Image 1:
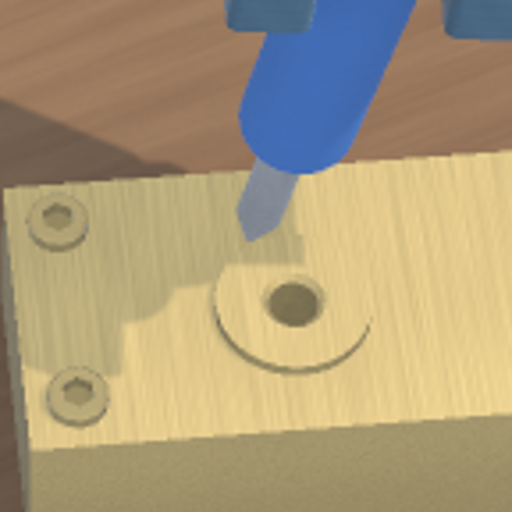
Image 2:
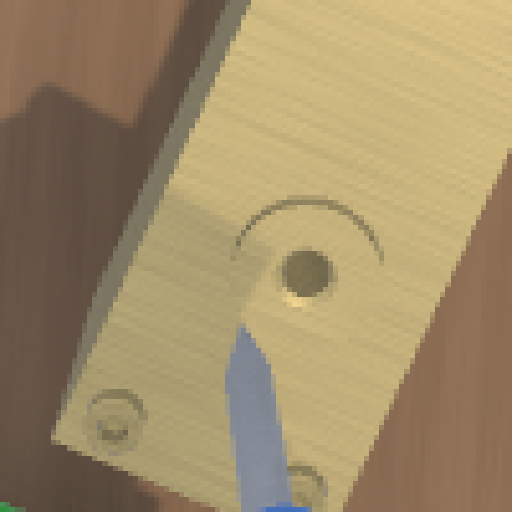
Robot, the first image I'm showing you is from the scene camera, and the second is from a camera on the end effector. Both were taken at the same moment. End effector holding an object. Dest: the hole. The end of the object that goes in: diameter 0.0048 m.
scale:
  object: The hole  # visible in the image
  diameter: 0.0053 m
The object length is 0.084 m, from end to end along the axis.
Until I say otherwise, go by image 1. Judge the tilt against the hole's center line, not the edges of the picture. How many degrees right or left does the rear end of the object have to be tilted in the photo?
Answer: 7° left.
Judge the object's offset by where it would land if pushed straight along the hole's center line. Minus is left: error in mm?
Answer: -5.5 mm
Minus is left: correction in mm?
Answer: 5.5 mm
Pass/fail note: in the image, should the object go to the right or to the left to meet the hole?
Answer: To the right
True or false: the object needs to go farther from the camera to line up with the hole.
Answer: False
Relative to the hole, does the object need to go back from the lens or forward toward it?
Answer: Forward toward the lens, 4.0 mm.
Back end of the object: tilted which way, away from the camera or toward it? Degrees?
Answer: Toward the camera, 10°
